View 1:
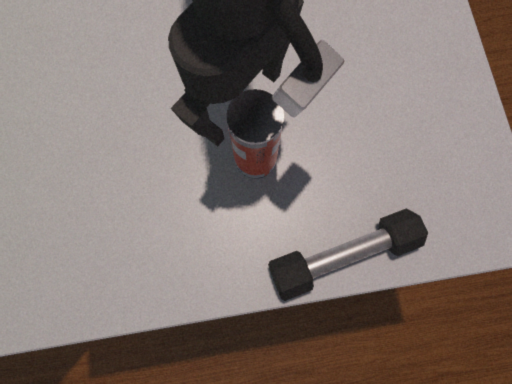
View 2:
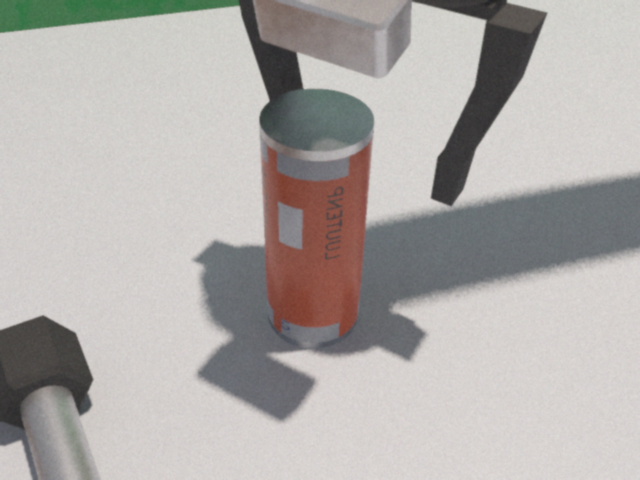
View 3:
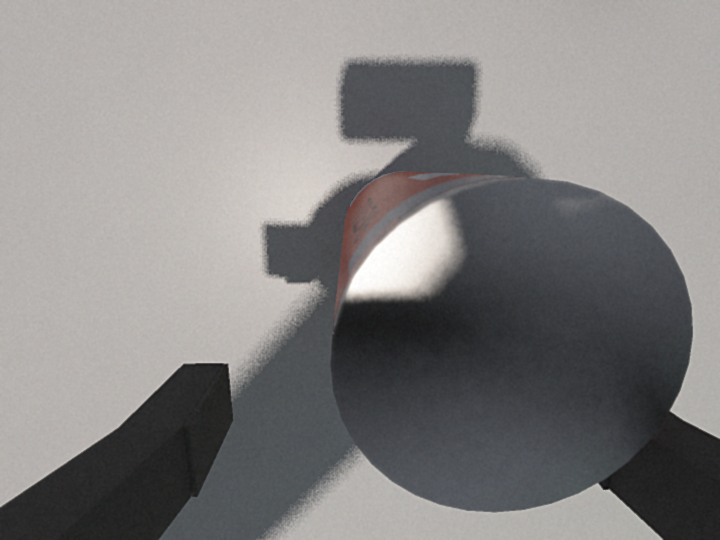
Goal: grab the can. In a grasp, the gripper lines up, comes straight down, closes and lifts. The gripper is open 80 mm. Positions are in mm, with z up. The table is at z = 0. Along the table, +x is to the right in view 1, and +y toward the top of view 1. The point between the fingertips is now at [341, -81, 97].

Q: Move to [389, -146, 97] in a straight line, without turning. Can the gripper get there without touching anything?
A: Yes
